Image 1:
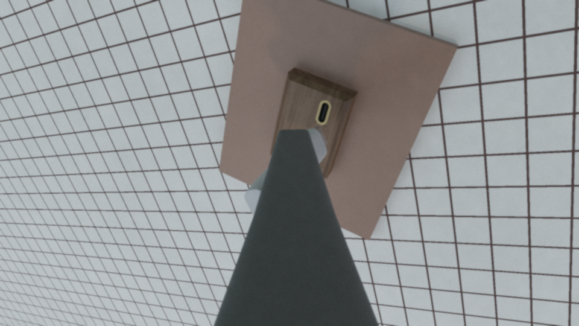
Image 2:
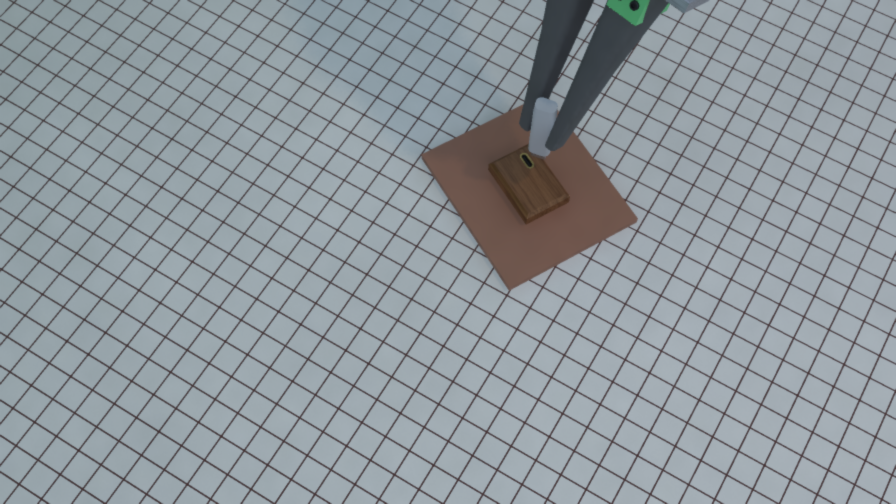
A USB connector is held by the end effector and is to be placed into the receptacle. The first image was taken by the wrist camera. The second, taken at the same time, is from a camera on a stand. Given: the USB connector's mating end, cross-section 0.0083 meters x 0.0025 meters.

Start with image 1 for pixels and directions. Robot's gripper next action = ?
Roll the USB connector 39 degrees clockwise, as seen from its back end. Shift the USB connector 2 mm to the left and 5 mm toward the top of the picture. Then guide it straight in.
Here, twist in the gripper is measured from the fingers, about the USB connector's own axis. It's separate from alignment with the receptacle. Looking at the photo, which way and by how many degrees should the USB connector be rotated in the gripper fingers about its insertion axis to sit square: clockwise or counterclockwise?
clockwise, 24°
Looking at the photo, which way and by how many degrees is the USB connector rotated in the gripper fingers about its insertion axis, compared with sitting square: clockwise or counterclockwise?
counterclockwise, 24°
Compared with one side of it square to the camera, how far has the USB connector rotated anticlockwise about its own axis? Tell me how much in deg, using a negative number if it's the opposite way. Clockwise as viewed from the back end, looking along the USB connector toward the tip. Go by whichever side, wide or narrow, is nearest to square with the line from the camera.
-30
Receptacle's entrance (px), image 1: (323, 112)
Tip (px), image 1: (321, 135)
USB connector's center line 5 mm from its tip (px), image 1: (316, 140)
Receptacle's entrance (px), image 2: (527, 160)
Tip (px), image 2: (538, 155)
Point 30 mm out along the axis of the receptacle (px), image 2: (531, 130)
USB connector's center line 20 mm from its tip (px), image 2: (541, 136)
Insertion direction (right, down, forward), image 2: [-0.01, 0.44, 0.90]
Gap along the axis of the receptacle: 8 mm
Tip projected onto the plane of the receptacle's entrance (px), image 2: (537, 163)
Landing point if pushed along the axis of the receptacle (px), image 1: (328, 126)
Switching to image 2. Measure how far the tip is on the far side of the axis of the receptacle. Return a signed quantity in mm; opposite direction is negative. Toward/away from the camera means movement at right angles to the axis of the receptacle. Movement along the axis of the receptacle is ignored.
-1
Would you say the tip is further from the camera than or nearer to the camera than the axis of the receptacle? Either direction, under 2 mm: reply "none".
none
